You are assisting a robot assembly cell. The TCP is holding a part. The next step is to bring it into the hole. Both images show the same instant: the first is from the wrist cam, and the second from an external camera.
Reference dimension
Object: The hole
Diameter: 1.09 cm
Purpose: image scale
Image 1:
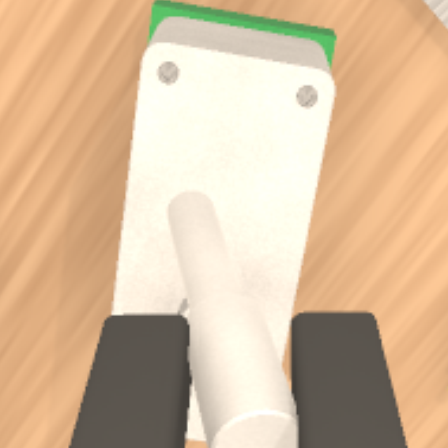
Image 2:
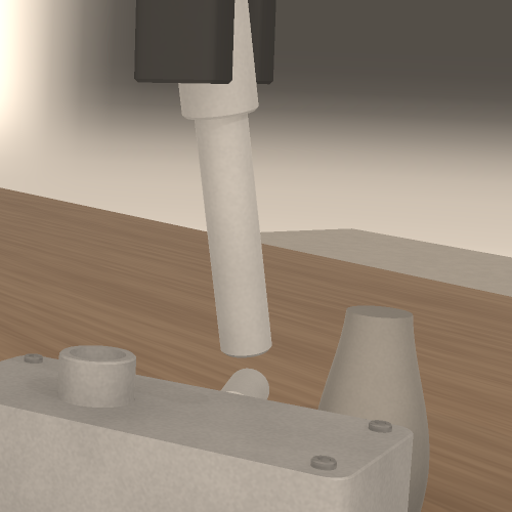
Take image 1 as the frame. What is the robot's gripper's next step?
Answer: Tilt the part's tail end 11° left and 5° closer to the camera, pivoting on its tip. Move the part 7 mm right and 27 mm farther from the camera. Then guide it straight in.
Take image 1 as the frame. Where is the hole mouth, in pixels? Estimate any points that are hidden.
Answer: [210, 334]
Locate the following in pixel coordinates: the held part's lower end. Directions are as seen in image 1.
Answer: [190, 211]
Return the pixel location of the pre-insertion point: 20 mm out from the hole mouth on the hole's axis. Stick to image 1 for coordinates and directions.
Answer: [206, 377]
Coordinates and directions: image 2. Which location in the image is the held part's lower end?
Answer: [246, 349]
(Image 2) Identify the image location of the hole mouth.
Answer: [97, 353]
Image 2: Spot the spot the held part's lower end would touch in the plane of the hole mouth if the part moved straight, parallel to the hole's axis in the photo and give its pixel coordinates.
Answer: [245, 369]
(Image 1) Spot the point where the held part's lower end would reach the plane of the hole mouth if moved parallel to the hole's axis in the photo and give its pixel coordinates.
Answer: [191, 205]
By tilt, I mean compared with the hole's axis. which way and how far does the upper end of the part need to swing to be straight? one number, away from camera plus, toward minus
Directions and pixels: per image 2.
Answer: +7°
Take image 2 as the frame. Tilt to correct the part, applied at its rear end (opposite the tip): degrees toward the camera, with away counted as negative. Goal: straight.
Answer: -7°
